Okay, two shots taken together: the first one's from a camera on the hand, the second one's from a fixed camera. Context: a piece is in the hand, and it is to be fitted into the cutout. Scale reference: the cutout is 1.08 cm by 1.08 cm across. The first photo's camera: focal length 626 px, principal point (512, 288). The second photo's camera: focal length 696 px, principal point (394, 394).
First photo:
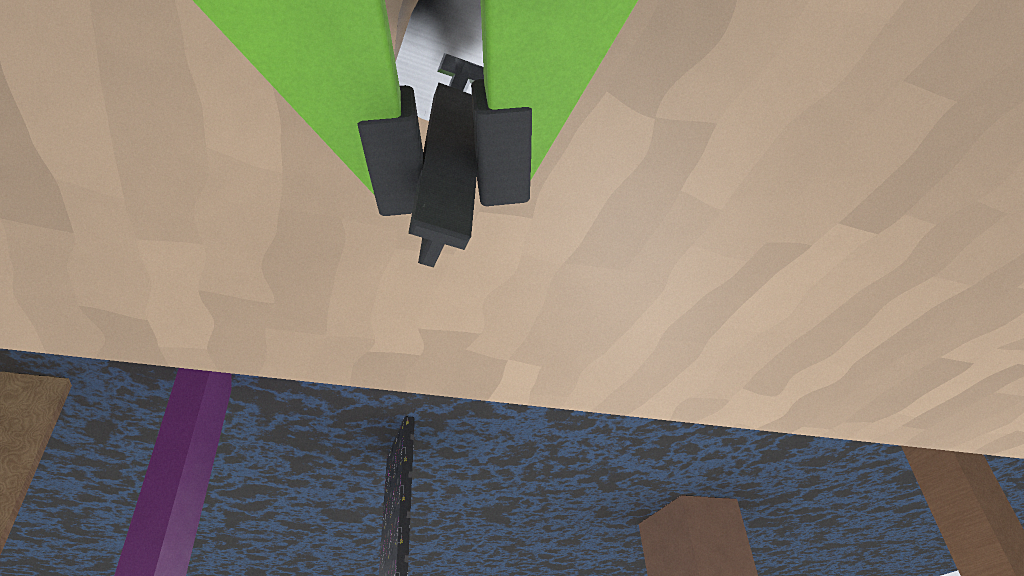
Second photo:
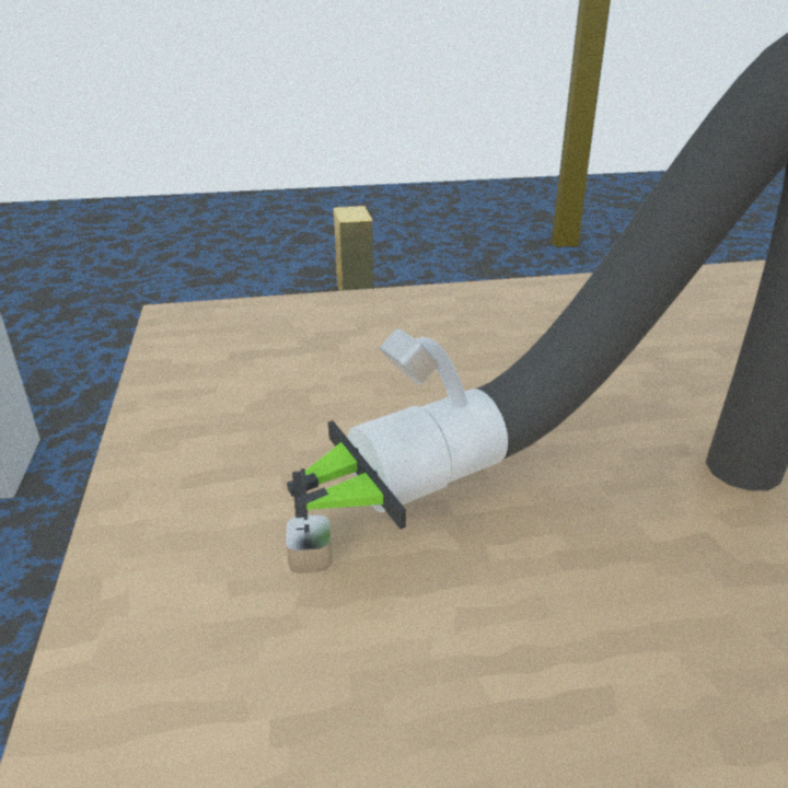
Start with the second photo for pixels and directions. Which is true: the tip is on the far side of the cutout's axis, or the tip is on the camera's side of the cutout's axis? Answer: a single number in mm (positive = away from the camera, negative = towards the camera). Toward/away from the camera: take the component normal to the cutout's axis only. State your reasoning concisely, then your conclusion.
The second photo: tip at (301, 517), cutout at (302, 528)
The first photo: tip at (454, 107), cutout at (460, 82)
Let g be the gap along the axis, d the offset away from the second photo's camera, and s the offset to the right in the second photo
s ≈ 0.1 mm
In the second photo it looks 9.0 mm out along the axis: 0.76 g + 0.65 d = 9.0
In the first photo it looks -1.4 mm across the axis (right is positive): -0.96 d + 0.28 s = -1.4
Solving: g = 10.6 mm, d = 1.5 mm
So: +1.5
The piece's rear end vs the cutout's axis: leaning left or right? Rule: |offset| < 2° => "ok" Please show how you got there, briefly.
Tip at (301, 517)
30 mm back along its center line: (299, 486)
If it were straight, that would be at (299, 488)
The difference has a component of 0.7 px right
At about 1.24 px/mm, that's 0.7 / 1.24 = 0.6 mm
Its rear end leans asin(0.6 / 30) = 1° that way, so its tip points left
So: ok
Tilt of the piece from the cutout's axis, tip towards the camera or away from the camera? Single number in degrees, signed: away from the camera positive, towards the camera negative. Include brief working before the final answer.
Tip at (301, 517)
30 mm back along its center line: (299, 486)
If it were straight, that would be at (299, 488)
The difference has a component of 2.0 px away from the camera
At about 0.75 px/mm, that's 2.0 / 0.75 = 2.7 mm
Its rear end leans asin(2.7 / 30) = 5° that way, so its tip points towards the camera
So: -5
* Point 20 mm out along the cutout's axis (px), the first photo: (460, 136)
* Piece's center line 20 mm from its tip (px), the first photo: (446, 163)
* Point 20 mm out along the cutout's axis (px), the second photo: (300, 509)
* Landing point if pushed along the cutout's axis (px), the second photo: (302, 527)
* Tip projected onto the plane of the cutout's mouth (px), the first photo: (454, 80)
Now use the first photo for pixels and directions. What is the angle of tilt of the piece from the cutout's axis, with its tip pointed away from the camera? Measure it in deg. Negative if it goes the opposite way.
+2
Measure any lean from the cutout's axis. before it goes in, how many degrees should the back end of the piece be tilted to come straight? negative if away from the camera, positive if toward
-2°
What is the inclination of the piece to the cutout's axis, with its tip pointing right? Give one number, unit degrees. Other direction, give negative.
+5
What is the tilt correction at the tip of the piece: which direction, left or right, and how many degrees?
Left, 5°
